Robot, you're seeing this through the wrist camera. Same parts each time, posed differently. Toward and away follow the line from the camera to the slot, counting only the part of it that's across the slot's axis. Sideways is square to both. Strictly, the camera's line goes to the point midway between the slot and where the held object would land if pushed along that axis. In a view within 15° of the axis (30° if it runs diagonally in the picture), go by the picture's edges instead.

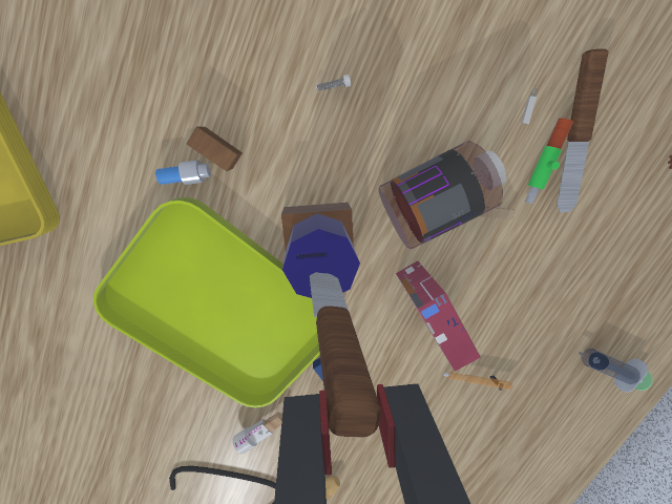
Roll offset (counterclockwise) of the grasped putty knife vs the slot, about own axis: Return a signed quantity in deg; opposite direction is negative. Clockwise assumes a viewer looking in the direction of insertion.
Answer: -13
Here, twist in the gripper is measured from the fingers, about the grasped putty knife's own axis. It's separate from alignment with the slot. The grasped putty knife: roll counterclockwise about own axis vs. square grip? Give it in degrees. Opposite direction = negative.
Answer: -13
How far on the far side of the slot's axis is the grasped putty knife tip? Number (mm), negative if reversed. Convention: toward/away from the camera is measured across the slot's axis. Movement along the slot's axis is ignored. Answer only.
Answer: 9.9
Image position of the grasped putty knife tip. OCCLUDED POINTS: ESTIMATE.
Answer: (322, 273)
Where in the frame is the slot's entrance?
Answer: (311, 255)
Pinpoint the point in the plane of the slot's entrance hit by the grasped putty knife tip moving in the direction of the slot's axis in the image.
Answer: (322, 267)

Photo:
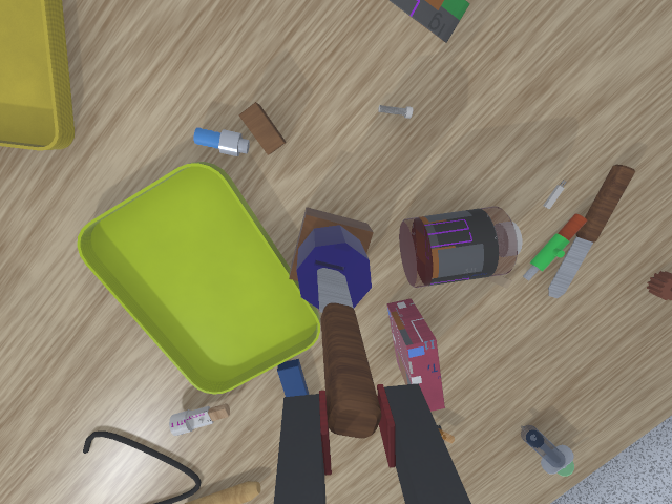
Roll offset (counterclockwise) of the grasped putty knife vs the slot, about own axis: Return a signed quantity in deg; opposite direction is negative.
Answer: 0
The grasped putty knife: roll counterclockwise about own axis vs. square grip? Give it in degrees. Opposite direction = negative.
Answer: -19
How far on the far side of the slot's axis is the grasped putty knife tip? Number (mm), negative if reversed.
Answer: -0.1
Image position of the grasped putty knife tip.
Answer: (330, 269)
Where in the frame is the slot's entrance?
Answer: (329, 265)
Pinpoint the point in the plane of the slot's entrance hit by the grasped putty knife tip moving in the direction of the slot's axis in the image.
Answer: (329, 265)

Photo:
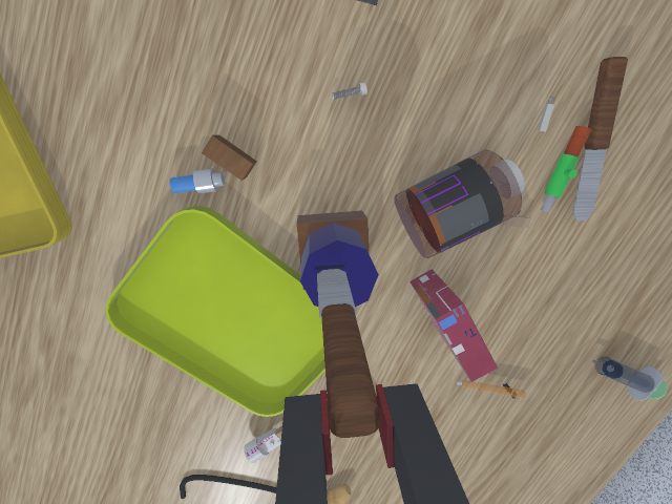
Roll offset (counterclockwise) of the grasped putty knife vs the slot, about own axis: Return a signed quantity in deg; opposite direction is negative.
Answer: 0
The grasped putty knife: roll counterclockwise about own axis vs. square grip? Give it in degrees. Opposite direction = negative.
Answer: 0
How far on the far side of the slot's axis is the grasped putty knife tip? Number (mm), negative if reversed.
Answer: 0.0
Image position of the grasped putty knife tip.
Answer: (330, 269)
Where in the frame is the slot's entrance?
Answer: (330, 267)
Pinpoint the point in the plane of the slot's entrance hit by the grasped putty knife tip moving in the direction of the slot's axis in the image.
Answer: (330, 267)

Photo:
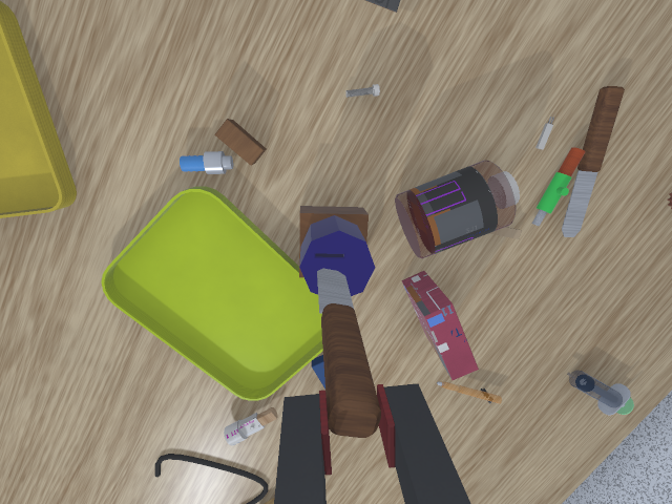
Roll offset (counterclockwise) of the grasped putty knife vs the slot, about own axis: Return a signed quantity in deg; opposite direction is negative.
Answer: -10
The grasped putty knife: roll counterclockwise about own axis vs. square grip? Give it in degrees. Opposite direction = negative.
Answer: -16
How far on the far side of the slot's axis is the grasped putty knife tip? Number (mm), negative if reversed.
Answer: 4.6
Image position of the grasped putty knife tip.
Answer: (330, 269)
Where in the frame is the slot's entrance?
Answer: (329, 255)
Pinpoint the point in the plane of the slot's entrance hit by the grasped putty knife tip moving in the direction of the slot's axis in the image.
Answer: (329, 261)

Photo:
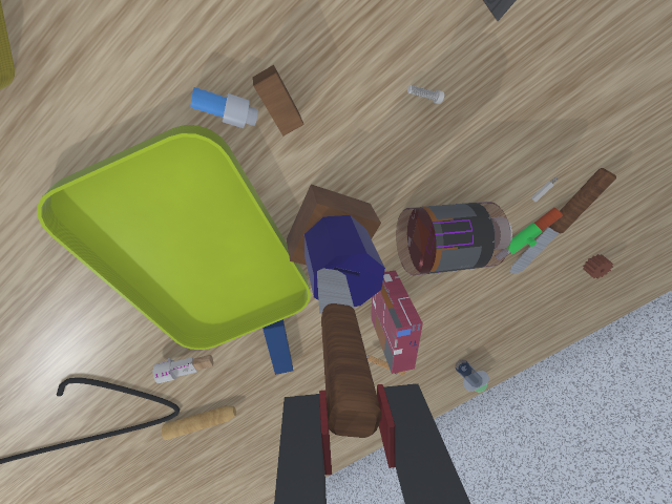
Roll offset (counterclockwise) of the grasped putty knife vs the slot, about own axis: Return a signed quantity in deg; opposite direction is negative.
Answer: 11
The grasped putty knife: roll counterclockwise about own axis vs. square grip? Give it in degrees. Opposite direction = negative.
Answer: -15
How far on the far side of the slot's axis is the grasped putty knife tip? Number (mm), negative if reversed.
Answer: -9.0
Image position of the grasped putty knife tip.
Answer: (330, 269)
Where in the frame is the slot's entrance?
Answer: (347, 272)
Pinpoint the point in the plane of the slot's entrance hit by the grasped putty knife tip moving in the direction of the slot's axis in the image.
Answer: (330, 268)

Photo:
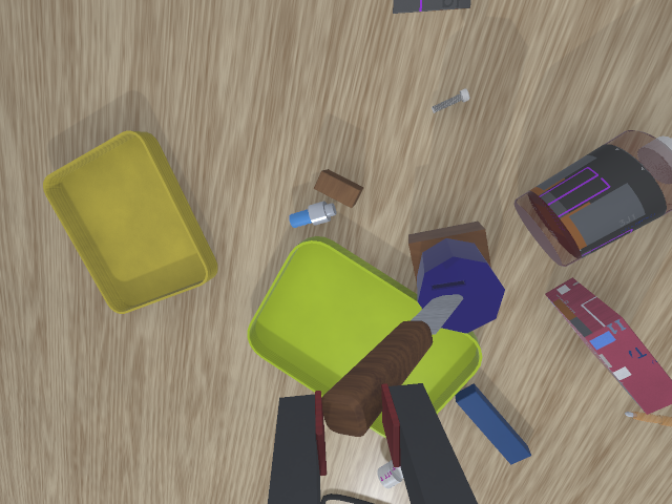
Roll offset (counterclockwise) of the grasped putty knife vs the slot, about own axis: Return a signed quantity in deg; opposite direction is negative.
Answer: 2
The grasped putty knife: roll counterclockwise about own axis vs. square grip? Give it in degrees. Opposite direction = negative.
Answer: 11
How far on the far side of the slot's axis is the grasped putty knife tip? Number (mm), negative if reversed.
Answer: 3.3
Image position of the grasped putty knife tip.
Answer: (450, 295)
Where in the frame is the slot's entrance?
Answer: (448, 285)
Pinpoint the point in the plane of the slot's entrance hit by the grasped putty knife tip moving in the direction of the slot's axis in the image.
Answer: (449, 289)

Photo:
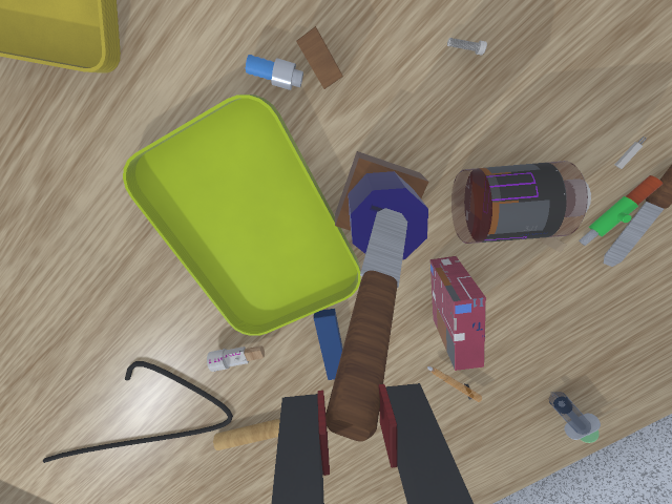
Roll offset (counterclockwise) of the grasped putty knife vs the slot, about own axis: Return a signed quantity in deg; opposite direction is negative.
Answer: 4
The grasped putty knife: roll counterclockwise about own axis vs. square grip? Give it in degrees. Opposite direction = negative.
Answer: -15
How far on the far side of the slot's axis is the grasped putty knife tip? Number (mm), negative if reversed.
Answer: -5.1
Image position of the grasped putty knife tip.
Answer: (393, 211)
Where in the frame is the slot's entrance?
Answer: (386, 212)
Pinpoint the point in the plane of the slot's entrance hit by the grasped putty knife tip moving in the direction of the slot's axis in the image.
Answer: (389, 202)
